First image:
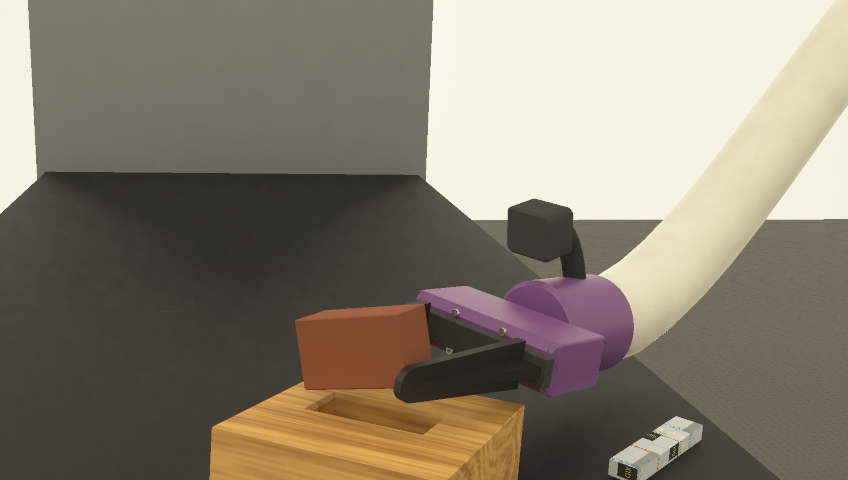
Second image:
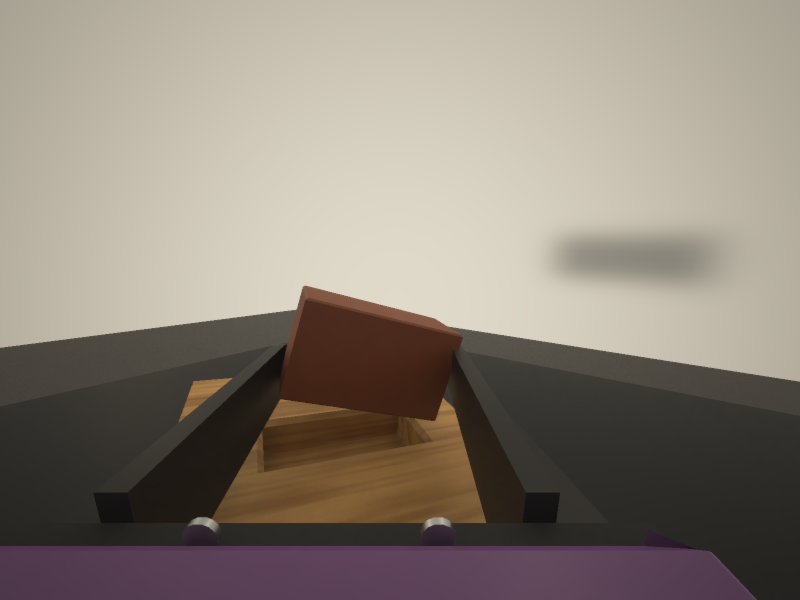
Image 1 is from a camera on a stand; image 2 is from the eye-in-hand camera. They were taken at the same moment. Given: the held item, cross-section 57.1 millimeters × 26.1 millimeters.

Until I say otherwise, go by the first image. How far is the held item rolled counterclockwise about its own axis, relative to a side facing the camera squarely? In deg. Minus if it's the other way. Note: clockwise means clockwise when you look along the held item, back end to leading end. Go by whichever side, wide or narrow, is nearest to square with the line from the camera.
-34
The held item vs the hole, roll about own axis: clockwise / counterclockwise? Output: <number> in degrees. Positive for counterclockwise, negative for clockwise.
-6
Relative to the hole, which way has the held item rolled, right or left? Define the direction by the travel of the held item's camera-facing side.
Left
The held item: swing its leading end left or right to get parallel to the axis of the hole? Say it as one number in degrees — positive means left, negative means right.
12
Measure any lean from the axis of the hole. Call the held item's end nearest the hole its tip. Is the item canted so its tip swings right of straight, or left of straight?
Right
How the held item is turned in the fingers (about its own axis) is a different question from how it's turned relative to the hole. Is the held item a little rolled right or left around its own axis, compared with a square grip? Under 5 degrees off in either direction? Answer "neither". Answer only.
Right
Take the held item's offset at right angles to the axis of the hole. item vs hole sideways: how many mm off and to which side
4 mm, left
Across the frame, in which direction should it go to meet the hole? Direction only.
right
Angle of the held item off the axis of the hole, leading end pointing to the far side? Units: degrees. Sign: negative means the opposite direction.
-6
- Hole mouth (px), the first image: [376, 412]
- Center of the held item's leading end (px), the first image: [369, 382]
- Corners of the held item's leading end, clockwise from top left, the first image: [307, 390], [335, 377], [432, 375], [406, 388]
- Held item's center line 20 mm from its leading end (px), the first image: [363, 341]
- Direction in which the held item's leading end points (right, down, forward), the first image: [0.14, 0.99, 0.06]
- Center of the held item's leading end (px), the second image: [356, 395]
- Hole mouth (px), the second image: [343, 431]
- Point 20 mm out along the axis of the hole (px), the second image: [346, 382]
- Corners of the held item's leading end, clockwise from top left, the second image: [282, 369], [411, 391], [432, 421], [280, 399]
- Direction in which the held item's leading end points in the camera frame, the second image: [-0.29, 0.95, 0.12]
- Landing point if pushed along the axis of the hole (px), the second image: [354, 428]
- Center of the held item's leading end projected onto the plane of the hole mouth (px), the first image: [367, 410]
